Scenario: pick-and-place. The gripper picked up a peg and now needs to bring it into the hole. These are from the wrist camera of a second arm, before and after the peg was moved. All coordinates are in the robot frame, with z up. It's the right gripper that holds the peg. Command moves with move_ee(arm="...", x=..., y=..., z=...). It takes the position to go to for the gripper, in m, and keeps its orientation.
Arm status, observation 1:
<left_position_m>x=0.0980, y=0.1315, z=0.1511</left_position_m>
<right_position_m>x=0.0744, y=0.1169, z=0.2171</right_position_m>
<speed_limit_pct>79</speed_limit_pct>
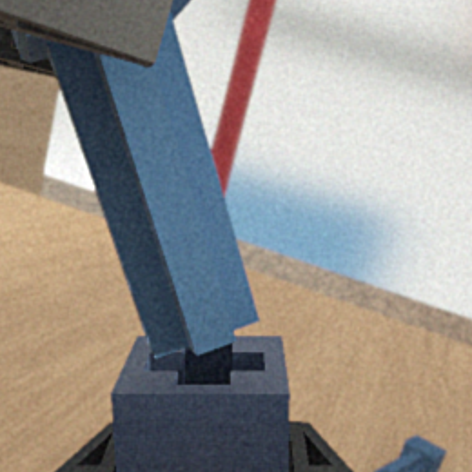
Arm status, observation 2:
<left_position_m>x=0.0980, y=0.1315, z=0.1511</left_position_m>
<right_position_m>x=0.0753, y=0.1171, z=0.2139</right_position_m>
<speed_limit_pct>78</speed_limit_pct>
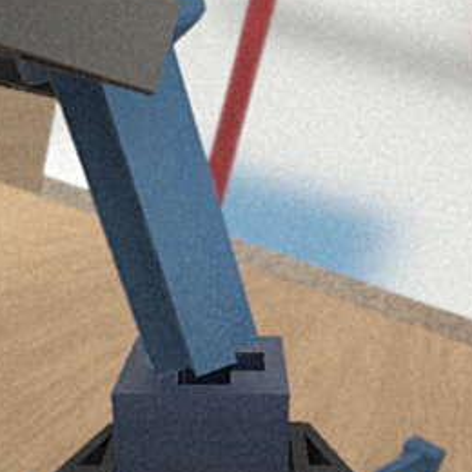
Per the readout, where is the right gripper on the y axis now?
0.1171 m
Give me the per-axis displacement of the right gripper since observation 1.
x=0.0009, y=0.0002, z=-0.0032
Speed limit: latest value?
78%
